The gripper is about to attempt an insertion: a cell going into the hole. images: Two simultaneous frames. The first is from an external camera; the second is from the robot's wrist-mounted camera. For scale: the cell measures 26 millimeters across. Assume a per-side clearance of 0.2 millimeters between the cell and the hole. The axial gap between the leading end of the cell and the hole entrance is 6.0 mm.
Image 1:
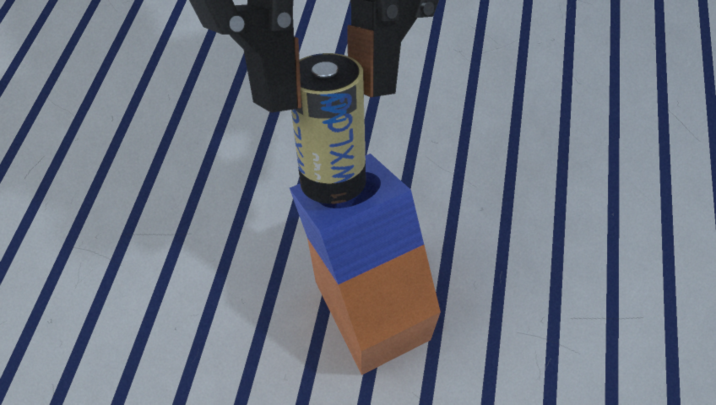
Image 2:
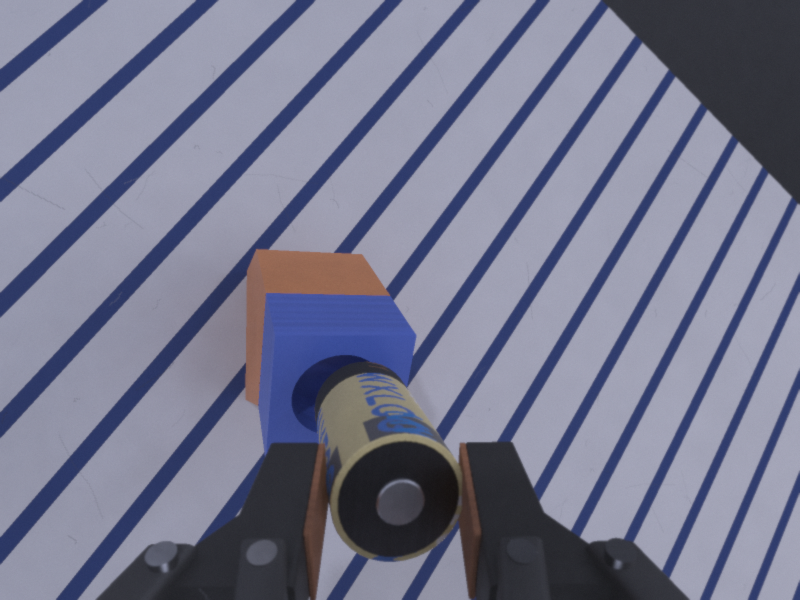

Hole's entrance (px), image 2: [339, 396]
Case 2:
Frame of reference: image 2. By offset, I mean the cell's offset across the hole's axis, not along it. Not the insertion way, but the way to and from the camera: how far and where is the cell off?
2.0 mm too far from the camera
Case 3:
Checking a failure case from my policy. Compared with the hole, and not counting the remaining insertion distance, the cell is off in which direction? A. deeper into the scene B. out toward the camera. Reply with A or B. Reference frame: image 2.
A
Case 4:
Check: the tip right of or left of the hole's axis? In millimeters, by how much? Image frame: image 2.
Right, 4.9 mm
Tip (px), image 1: [333, 182]
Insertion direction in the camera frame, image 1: [0.24, 0.82, 0.52]
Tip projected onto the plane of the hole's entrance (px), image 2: [357, 394]
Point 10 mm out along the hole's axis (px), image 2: [346, 417]
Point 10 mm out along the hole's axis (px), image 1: [342, 168]
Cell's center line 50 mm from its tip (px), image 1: [325, 71]
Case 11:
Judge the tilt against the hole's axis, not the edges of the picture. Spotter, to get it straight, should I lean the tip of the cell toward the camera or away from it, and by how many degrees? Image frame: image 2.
Toward the camera, 16°
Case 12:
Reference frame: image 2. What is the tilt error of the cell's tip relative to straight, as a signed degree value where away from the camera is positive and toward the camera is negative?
+16°
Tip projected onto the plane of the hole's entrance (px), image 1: [337, 194]
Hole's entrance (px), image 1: [348, 189]
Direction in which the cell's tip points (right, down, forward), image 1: [0.03, 0.73, 0.69]
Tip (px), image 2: [362, 407]
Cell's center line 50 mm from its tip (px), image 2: [399, 500]
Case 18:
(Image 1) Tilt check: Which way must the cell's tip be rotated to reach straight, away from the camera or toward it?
The tip must be rotated 13° toward the camera.
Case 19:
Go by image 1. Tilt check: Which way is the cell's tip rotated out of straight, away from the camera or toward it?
The tip is rotated 13° away from the camera.
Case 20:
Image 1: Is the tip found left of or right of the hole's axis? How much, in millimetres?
Left, 5.1 mm
